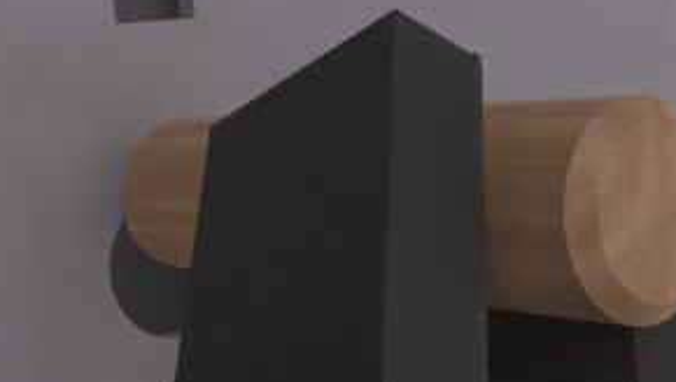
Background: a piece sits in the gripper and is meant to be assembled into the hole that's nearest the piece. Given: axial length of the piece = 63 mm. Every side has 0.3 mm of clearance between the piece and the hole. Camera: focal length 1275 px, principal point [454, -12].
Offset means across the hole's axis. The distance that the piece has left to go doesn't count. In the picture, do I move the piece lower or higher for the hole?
Move it lower in the picture.
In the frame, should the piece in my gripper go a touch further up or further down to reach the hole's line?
down
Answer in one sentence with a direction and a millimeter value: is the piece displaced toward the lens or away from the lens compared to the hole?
It is displaced 2.7 mm toward the lens.
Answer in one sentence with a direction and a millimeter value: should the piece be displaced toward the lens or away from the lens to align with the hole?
It should be displaced 2.7 mm away from the lens.
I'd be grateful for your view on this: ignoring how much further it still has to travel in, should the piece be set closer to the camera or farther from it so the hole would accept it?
farther
